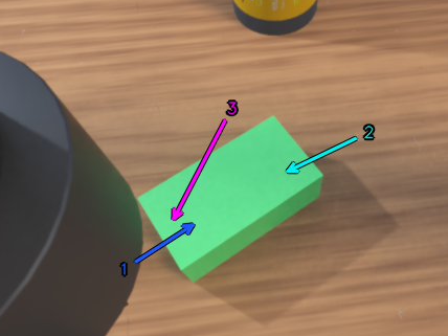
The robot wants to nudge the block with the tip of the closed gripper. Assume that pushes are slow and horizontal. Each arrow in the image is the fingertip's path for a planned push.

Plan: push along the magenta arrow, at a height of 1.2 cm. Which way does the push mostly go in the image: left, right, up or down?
down

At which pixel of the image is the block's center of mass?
(234, 197)

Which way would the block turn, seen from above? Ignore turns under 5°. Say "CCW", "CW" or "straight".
CCW
